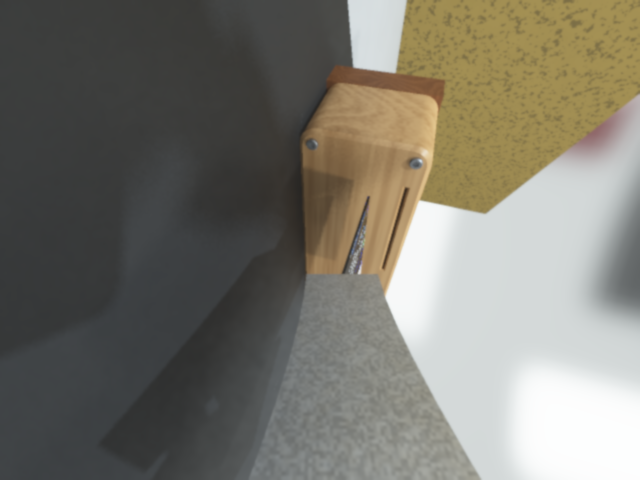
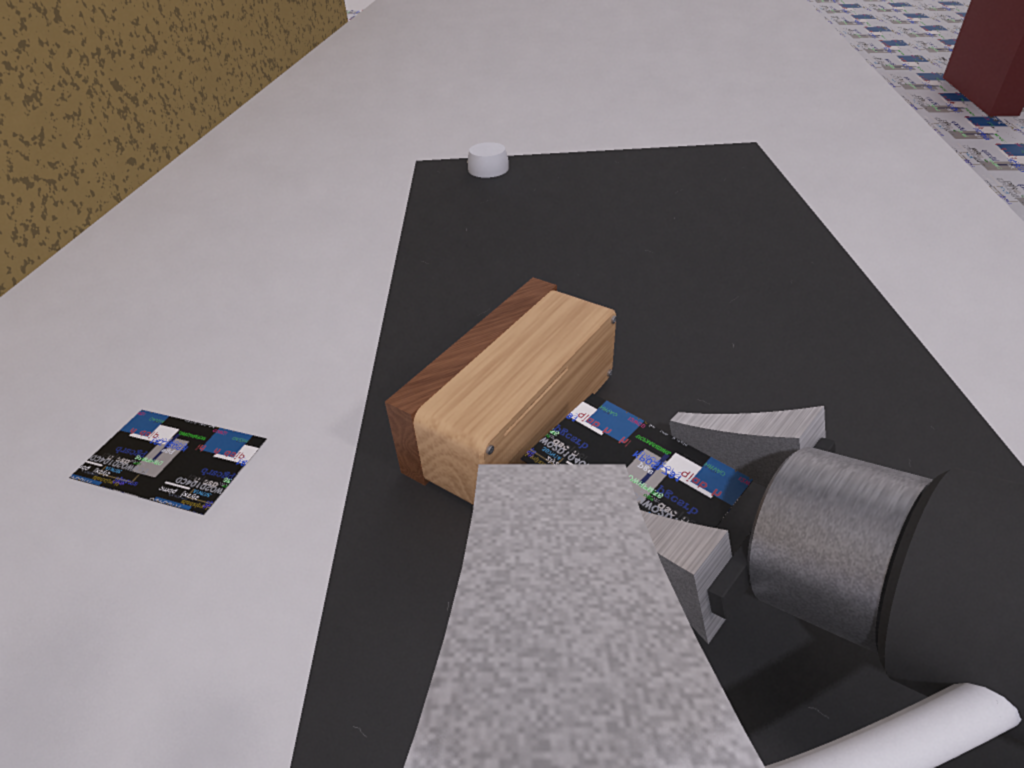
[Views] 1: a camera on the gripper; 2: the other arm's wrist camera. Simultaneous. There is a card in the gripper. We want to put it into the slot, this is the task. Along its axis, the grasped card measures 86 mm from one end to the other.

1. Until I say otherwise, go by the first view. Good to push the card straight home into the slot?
Not yet. Swing the card's rear end 8 deg to the far side, pivoting on its tip. Turn it 3 deg clockwise, as seen from its rear end. Move the card 11.3 mm right. Then push it straight in.
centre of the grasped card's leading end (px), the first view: x=362, y=248
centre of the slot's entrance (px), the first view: x=392, y=235
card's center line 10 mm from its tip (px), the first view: x=357, y=264
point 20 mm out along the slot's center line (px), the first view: x=385, y=271
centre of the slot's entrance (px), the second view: x=537, y=399
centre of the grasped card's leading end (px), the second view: x=557, y=424
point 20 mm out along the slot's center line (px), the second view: x=574, y=414
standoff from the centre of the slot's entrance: 11.0 mm
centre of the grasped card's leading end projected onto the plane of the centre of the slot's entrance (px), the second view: x=538, y=416
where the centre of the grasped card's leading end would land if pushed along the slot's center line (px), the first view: x=367, y=230
